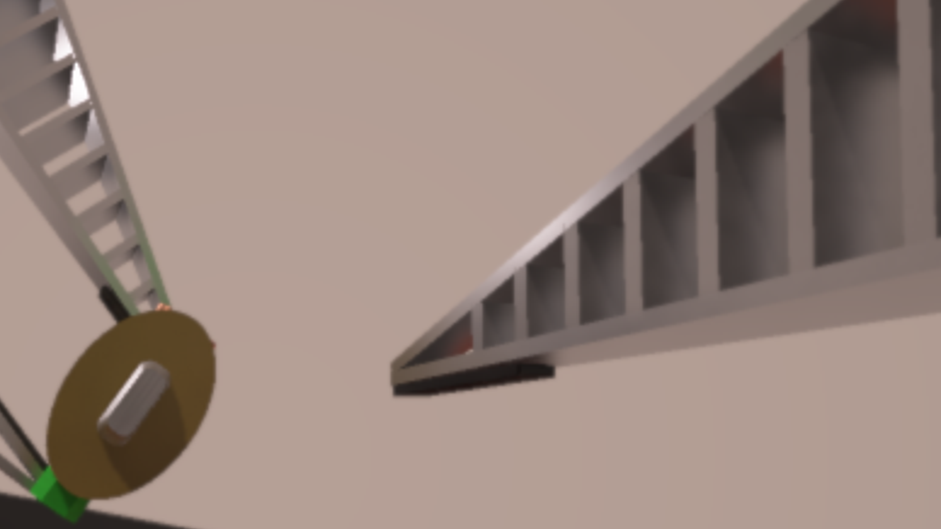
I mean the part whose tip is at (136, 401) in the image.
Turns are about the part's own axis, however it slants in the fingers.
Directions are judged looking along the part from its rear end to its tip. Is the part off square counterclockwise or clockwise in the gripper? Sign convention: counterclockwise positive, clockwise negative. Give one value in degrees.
-18.6
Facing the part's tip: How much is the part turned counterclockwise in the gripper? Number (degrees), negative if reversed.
18.6
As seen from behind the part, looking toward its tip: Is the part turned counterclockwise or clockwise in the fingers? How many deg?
clockwise, 18.6°
